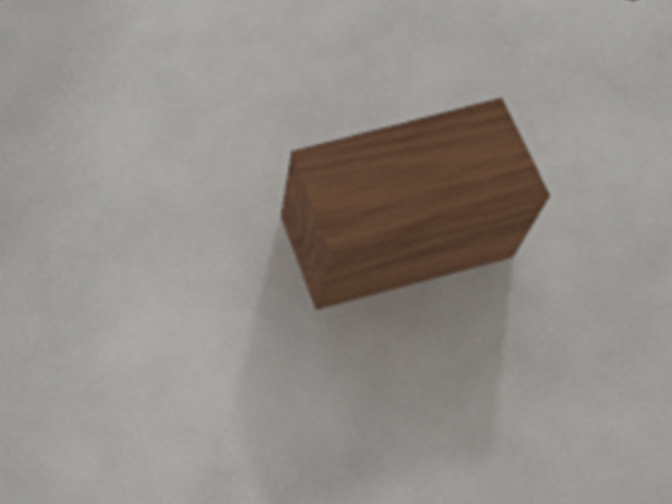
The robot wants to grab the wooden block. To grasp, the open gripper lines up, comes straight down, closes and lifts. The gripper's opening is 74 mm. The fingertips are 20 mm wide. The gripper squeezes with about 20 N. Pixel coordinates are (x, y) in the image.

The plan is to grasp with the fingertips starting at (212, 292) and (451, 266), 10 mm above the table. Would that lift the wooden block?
No
